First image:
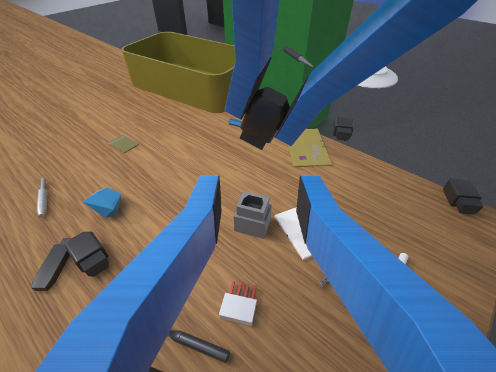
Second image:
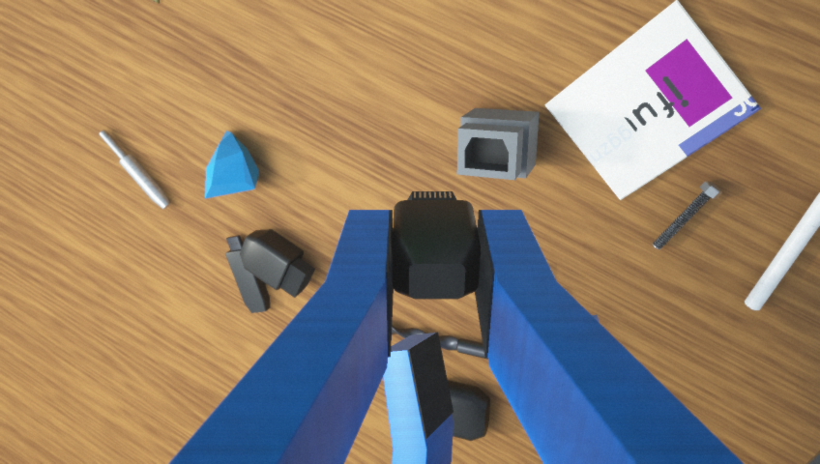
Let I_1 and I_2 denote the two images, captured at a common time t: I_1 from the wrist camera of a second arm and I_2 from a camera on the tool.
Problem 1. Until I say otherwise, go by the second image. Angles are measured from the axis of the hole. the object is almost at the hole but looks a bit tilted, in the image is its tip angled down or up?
its tip is angled up.
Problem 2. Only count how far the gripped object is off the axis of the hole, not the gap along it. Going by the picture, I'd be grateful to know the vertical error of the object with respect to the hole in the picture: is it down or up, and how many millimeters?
Down, 0.9 mm
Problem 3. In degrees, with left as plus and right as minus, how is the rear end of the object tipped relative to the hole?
-21°
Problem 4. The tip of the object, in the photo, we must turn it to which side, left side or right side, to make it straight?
right
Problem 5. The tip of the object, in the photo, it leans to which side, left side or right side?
left
